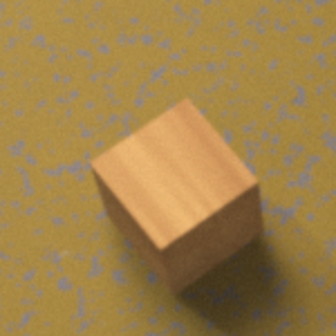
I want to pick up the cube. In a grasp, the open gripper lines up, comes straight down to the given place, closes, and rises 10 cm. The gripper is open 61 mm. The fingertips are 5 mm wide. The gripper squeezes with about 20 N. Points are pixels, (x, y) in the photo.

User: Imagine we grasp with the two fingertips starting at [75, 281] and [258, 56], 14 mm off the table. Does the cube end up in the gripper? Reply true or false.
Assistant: true
